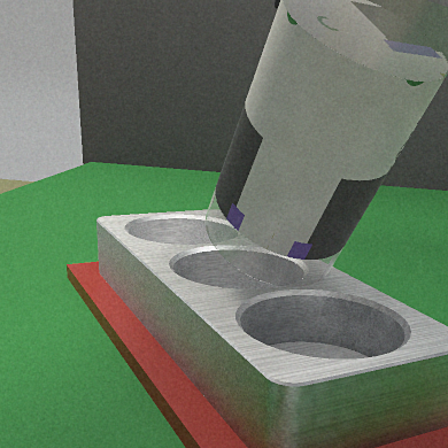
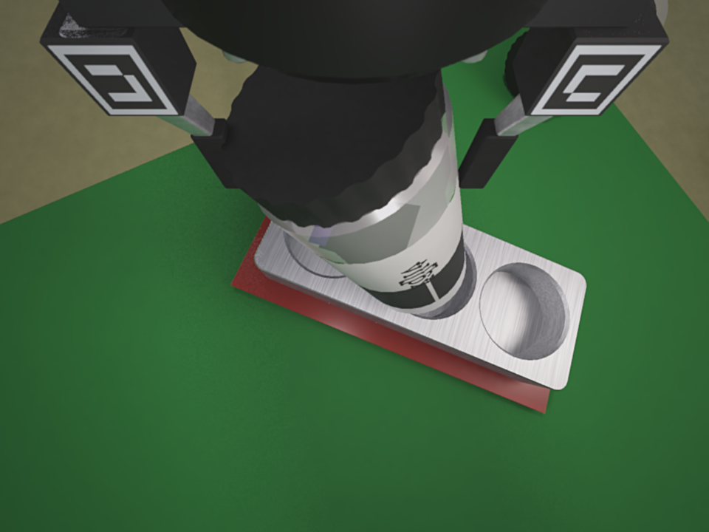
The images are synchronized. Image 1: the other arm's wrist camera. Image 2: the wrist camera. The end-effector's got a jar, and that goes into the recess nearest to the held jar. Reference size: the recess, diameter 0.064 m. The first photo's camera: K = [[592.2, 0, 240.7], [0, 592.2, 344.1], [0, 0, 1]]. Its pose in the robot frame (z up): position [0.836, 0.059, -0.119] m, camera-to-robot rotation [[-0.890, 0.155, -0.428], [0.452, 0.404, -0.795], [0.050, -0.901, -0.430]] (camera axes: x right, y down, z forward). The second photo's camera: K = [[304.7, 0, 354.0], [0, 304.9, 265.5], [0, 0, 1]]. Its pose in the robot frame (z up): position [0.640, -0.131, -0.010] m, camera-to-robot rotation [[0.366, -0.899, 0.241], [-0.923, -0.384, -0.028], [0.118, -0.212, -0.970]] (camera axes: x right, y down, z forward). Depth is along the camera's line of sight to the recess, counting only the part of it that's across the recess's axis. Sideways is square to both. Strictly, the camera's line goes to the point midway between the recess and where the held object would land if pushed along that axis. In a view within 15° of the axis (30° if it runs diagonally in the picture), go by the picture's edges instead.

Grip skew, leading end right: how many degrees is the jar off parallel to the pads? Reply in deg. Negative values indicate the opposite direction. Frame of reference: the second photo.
21

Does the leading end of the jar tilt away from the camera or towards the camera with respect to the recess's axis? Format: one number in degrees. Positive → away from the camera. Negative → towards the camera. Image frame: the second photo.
21

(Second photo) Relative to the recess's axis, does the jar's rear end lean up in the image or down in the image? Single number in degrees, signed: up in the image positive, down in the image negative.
20

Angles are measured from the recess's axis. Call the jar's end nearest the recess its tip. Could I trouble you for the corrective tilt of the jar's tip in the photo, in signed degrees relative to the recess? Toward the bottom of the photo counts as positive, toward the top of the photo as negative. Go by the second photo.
-20°

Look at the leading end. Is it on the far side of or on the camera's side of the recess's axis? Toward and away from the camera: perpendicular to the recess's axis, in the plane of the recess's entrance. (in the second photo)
Camera's side
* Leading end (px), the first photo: [269, 240]
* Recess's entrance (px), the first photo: [239, 264]
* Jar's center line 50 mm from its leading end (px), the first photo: [312, 147]
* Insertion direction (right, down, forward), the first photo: [-0.05, 0.90, 0.43]
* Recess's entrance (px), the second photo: [430, 270]
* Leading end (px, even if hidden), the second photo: [413, 265]
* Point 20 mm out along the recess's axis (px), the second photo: [441, 263]
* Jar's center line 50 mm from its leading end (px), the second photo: [395, 233]
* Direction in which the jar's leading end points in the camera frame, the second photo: [0.35, 0.31, 0.88]
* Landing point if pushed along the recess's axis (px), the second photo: [406, 270]
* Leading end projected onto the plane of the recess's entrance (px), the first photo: [266, 273]

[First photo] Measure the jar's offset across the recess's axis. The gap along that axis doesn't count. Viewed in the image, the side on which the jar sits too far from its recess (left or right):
Right

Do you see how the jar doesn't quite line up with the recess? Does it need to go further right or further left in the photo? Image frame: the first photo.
It needs to go further left.
